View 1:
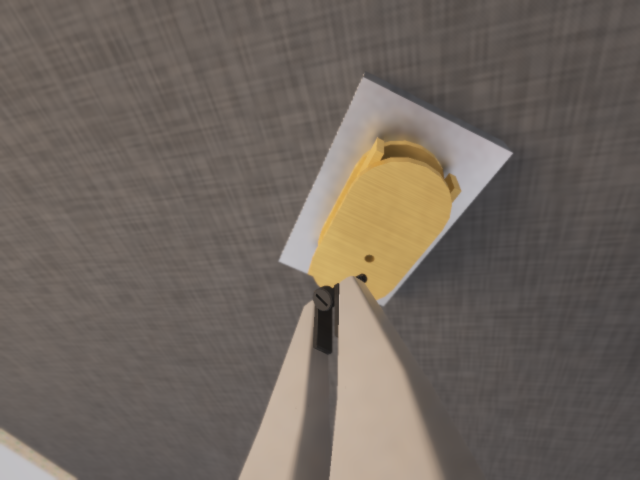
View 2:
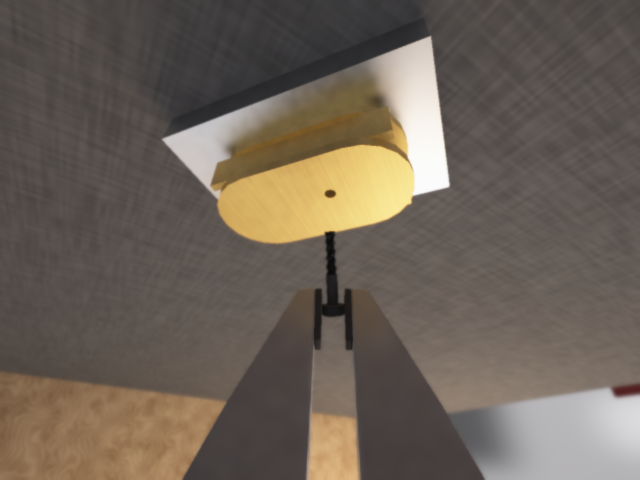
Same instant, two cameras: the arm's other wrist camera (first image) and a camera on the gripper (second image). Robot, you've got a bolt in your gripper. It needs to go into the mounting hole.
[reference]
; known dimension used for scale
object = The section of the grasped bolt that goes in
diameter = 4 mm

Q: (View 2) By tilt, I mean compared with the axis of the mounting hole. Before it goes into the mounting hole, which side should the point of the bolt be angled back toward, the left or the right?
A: It should be angled back toward the right.
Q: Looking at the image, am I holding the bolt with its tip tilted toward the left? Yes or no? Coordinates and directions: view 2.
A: Yes
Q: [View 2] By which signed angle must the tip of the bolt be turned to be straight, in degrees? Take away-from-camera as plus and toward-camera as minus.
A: +35°
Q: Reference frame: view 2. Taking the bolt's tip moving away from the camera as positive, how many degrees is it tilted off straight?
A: -35°
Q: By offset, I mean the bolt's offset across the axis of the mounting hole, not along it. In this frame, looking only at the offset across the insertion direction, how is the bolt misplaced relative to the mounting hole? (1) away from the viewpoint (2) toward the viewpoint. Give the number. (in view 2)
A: 1
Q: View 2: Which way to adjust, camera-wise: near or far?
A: Near.
